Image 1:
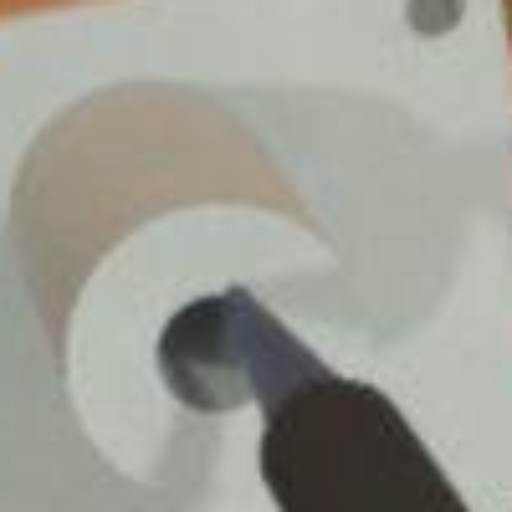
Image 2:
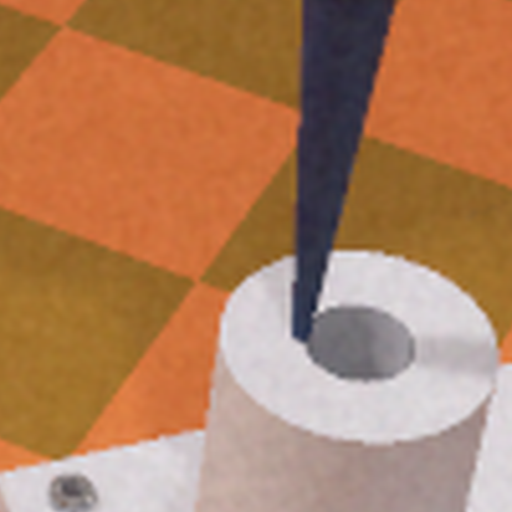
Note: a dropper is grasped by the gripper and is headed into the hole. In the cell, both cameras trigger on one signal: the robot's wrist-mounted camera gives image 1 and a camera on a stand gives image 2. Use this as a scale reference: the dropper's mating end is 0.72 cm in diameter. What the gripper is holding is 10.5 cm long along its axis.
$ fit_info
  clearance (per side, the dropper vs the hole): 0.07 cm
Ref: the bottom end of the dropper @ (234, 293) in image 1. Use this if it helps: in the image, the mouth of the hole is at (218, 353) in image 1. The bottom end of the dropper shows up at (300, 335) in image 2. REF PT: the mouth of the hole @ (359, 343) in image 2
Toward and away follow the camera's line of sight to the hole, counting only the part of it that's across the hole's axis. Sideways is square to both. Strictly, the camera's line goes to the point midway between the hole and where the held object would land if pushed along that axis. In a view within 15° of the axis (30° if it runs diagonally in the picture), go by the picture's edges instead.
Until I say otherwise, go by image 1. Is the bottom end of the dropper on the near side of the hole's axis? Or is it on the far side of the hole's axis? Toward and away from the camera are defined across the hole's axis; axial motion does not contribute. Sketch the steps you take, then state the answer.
Image 1: tip at (234, 293), hole at (218, 353)
Image 2: tip at (300, 335), hole at (359, 343)
Let g be the gap along the axis, d the offset away from image 1's camera, and s the offset to the right in image 1
s ≈ 3.0 mm
In image 1 it looks -3.2 mm out along the axis: 0.32 g + 0.95 d - 0.01 s = -3.2
In image 2 it looks -0.2 mm out along the axis: 0.74 g + 0.49 d + 0.46 s = -0.2
Solving: g = 0.1 mm, d = -3.4 mm
Final answer: Near side
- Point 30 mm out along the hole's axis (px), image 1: (288, 489)
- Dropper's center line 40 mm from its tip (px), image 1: (344, 466)
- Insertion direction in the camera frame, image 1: [-0.16, -0.31, 0.94]
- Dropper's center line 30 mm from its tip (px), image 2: (346, 18)
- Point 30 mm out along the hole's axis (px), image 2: (416, 30)
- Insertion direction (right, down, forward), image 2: [-0.05, 0.68, 0.73]
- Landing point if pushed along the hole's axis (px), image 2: (300, 337)
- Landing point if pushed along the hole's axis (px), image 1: (234, 292)
